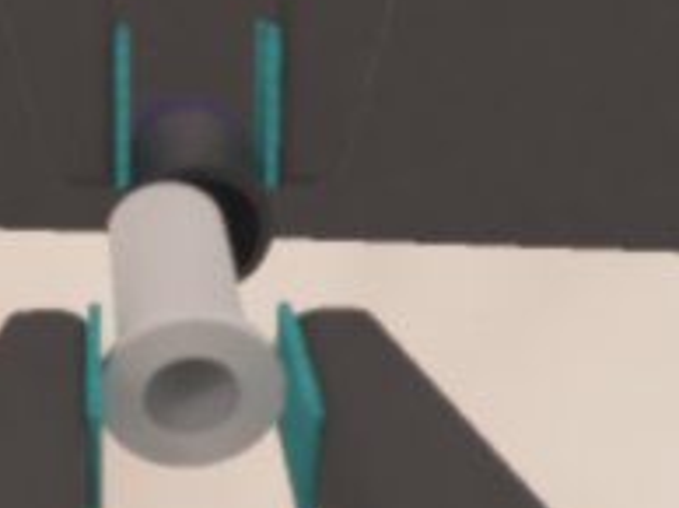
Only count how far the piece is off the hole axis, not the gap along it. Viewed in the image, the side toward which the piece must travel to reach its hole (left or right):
Right

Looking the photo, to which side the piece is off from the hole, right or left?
Left

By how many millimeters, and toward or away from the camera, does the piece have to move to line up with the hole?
2 mm away from the camera.

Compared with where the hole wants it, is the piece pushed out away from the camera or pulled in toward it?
Pulled in

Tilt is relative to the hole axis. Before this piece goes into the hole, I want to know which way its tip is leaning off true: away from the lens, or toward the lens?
Toward the lens

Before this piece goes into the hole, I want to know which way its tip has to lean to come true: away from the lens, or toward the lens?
Away from the lens

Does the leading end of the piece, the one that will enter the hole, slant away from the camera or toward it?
toward
